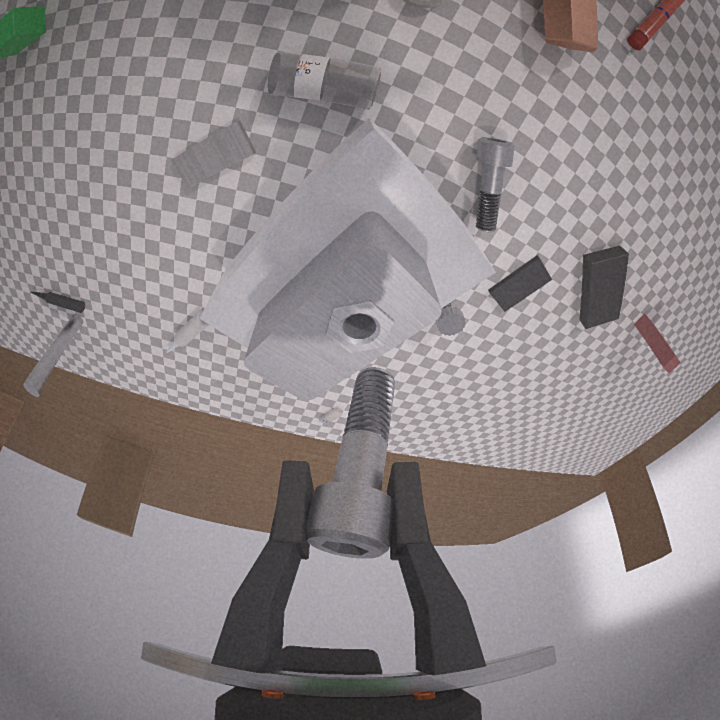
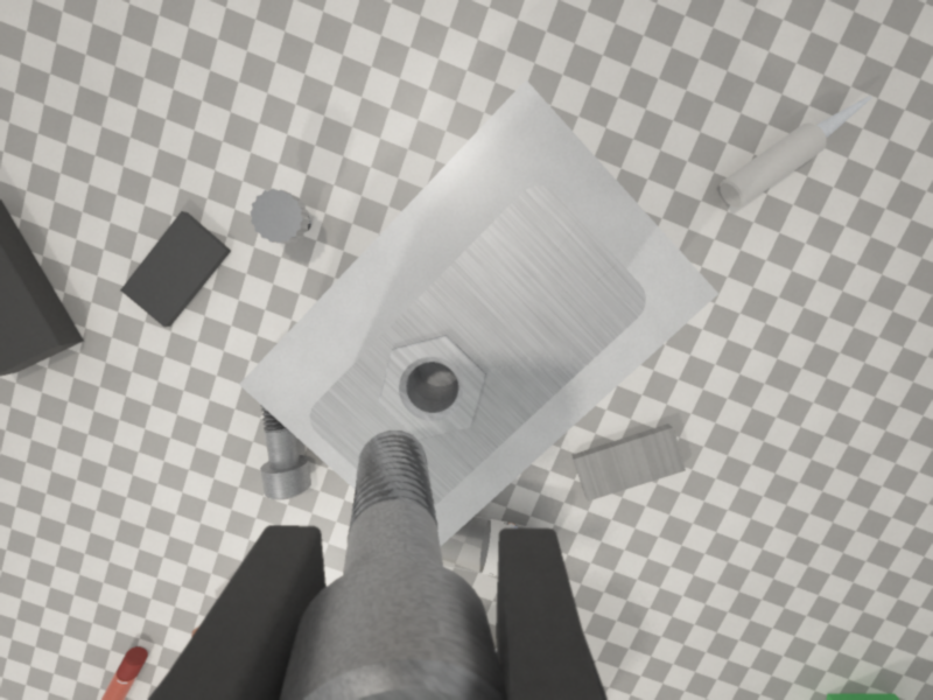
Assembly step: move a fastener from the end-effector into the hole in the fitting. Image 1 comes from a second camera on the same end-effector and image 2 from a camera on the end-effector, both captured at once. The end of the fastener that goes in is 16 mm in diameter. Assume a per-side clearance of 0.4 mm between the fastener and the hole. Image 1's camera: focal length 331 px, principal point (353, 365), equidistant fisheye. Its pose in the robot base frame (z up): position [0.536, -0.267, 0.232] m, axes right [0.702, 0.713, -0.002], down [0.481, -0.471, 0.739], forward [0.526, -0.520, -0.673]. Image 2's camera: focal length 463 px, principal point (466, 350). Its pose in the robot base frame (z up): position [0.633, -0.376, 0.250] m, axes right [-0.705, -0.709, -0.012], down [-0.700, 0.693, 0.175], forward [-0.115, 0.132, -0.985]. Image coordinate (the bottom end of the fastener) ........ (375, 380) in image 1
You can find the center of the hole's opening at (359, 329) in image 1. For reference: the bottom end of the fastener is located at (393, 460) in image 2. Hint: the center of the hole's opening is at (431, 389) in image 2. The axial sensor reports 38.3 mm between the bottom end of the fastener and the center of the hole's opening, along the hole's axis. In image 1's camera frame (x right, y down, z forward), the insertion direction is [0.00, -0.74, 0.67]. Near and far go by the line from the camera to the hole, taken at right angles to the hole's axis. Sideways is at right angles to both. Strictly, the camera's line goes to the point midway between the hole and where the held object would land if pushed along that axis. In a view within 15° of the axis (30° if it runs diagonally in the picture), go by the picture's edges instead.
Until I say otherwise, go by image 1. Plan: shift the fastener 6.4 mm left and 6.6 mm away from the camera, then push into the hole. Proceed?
Not yet. Tilt the fastener's rear end 9° right and 4° away from the camera, pivoting on its tip. Then make that move, and guide it straight in.
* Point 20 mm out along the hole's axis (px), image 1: (359, 359)
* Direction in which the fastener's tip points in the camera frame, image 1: [0.17, -0.69, 0.71]
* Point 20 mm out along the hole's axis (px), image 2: (425, 408)
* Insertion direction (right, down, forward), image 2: [0.01, -0.17, 0.98]
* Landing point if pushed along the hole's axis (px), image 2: (413, 410)
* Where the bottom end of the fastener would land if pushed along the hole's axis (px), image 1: (372, 318)
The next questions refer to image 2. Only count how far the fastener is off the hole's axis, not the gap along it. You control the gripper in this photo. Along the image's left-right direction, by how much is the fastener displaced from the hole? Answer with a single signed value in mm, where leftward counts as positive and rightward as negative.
+3.1 mm
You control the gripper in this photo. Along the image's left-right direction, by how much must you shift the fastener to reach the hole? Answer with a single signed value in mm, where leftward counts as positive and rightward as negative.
-3.1 mm
